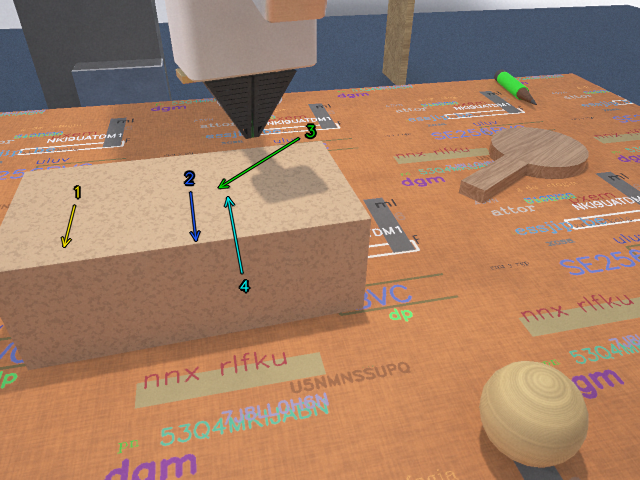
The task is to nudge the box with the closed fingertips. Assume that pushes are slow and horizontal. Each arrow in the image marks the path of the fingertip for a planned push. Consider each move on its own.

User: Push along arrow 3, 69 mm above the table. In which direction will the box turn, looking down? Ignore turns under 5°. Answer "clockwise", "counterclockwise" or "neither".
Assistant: clockwise

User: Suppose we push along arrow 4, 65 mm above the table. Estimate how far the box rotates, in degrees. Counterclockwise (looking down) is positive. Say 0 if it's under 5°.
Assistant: 26
